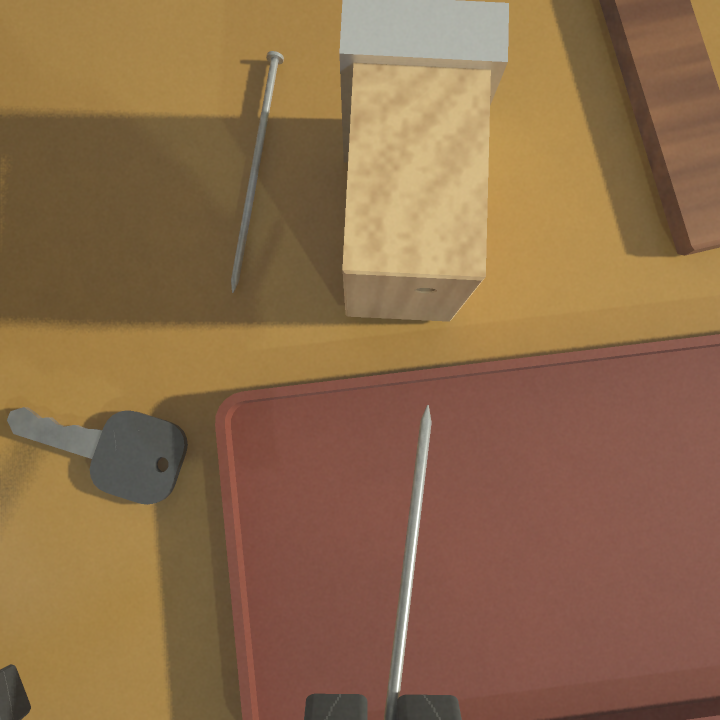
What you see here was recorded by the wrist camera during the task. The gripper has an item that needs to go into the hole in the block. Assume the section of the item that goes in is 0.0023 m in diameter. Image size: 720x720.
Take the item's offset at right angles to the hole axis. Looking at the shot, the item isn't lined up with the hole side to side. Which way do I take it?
Left

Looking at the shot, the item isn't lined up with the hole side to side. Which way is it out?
Right

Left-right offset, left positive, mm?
-1.3 mm

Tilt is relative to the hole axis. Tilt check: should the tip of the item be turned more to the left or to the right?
left

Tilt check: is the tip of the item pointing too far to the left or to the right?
right

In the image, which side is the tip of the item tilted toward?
Right

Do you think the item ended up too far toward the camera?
Yes

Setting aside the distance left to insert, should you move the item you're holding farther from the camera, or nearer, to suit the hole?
Farther

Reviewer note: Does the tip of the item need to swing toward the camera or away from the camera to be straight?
The tip needs to swing 11° toward the camera.
